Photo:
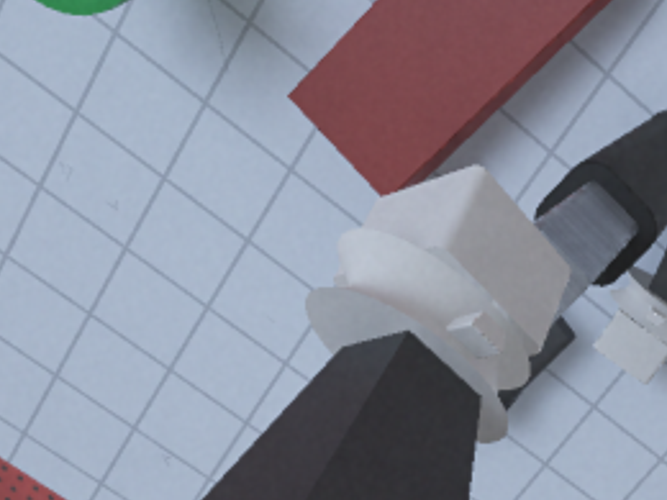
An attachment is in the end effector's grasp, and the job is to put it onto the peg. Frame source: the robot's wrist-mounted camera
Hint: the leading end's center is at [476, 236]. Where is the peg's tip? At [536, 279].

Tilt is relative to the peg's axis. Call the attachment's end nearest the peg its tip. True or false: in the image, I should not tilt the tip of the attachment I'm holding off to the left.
False
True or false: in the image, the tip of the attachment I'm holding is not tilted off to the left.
True
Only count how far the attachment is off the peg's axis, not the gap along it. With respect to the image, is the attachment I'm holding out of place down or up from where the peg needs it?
up
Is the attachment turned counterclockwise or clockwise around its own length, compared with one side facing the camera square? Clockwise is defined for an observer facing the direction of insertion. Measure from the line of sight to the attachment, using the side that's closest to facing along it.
clockwise
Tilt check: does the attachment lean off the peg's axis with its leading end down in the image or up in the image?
up
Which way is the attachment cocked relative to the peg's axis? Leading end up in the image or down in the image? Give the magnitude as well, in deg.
up, 31.4 deg
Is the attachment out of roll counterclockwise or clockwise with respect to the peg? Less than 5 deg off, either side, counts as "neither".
clockwise
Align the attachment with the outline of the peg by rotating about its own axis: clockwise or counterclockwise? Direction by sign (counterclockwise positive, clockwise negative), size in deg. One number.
19.8
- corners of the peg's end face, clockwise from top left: [531, 220], [593, 282], [540, 335], [478, 276]
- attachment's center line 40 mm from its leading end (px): [363, 477]
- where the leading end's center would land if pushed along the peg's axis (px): [535, 197]
